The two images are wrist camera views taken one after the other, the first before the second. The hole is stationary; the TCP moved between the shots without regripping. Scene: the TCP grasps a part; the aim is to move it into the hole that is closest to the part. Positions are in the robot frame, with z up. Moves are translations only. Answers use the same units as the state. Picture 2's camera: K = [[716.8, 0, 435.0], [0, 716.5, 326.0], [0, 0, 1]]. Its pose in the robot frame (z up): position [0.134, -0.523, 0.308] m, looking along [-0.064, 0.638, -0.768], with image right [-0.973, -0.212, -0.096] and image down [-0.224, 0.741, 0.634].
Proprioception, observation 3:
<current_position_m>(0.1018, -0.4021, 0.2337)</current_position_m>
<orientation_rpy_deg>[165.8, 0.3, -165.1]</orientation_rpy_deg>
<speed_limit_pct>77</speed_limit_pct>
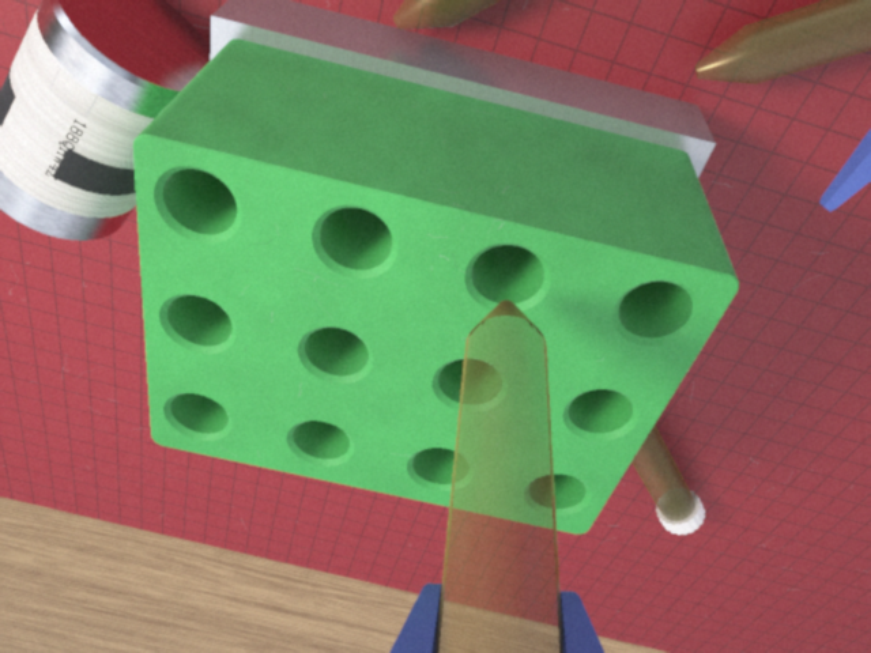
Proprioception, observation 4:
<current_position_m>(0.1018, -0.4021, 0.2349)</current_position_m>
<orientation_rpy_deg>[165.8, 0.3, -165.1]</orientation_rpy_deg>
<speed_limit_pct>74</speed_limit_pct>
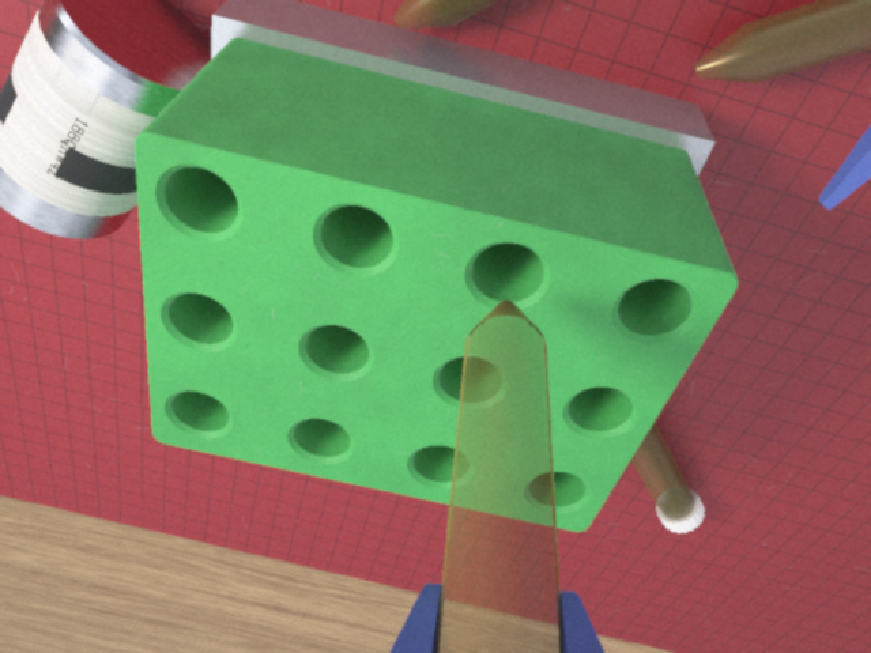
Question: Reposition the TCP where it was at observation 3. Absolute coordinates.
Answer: (0.1018, -0.4021, 0.2337)

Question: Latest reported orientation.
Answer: [165.8, 0.3, -165.1]
